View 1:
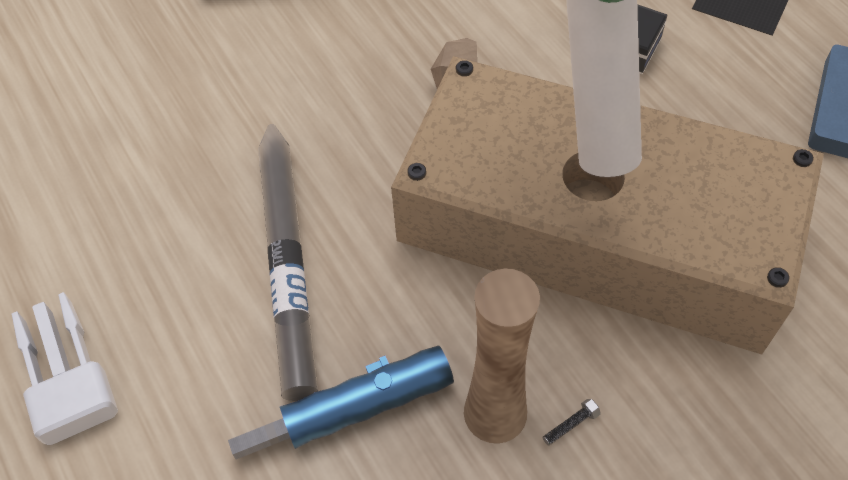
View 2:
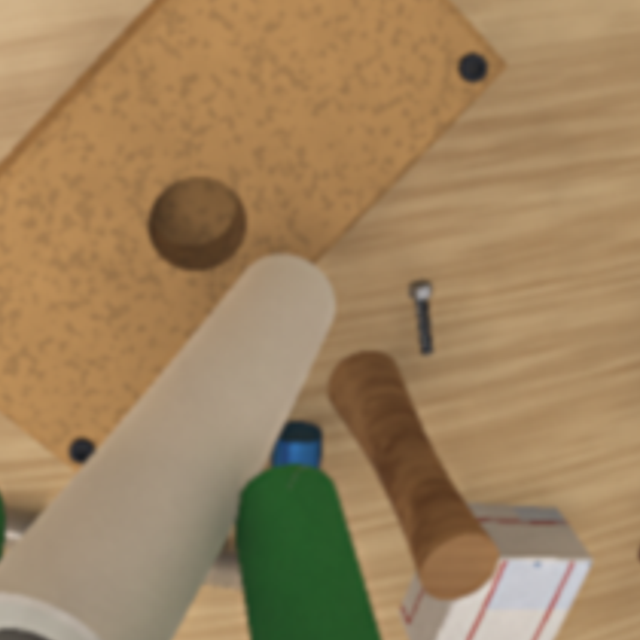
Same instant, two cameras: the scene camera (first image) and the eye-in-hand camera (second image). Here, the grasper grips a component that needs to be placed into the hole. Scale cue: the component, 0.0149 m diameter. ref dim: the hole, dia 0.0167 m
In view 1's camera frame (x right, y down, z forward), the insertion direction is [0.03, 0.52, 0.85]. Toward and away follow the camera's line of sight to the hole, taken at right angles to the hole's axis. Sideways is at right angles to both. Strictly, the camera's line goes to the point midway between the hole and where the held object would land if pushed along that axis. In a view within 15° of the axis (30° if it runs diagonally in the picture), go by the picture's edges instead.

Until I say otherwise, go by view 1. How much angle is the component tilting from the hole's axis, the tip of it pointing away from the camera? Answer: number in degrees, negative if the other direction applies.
-18
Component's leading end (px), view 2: (284, 303)
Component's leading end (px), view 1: (610, 158)
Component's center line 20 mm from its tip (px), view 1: (606, 86)
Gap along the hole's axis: 2.38 cm
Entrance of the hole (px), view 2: (197, 224)
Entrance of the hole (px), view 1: (593, 175)

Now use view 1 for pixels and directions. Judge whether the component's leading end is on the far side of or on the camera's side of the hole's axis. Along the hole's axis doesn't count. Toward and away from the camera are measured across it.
Camera's side

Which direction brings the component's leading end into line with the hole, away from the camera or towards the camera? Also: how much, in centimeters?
1.14 cm away
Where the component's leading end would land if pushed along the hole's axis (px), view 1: (597, 212)
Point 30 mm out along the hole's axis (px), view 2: (215, 289)

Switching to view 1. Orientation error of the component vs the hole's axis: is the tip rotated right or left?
Right

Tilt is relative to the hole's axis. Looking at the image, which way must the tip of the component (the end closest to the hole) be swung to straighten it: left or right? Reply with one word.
left
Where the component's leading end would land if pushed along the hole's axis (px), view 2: (261, 250)
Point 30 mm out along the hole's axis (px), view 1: (608, 104)
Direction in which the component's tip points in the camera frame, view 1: [0.17, 0.78, 0.60]
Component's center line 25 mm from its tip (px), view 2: (240, 374)

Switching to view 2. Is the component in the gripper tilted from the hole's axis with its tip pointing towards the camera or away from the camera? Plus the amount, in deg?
9 degrees away
